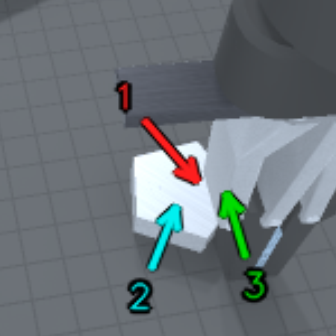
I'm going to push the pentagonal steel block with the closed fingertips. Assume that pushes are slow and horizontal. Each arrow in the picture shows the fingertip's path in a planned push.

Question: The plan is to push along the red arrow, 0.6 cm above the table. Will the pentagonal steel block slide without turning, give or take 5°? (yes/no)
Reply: no
